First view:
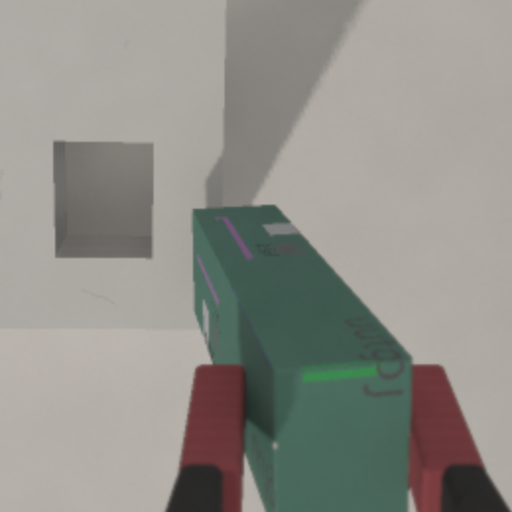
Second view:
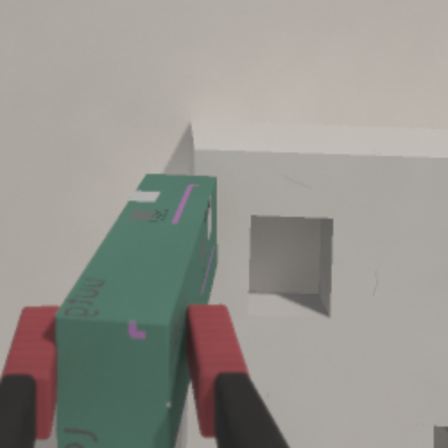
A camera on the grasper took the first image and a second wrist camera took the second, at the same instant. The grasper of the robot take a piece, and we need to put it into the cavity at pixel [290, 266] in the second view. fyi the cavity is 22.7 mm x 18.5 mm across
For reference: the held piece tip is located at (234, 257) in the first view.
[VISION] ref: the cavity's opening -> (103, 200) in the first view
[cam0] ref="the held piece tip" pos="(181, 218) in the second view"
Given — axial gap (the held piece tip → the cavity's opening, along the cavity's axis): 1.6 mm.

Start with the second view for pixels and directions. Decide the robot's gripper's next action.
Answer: Swing the piece's rear end 8 degrees right, pivoting on its tip. Shift the piece 21 mm right and 17 mm away from the camera. Then push it straight in.
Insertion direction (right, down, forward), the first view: [-0.06, -0.22, 0.97]
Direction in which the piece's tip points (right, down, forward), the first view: [-0.20, -0.18, 0.96]
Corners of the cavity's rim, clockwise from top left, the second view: (250, 215), (333, 218), (330, 318), (247, 314)
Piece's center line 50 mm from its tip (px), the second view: (142, 315)
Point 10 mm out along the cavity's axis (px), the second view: (297, 283)
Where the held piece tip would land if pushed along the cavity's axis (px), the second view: (181, 216)
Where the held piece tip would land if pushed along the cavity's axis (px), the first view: (234, 254)
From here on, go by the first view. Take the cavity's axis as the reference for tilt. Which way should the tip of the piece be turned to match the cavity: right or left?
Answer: Right
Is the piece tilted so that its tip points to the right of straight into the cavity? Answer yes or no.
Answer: no
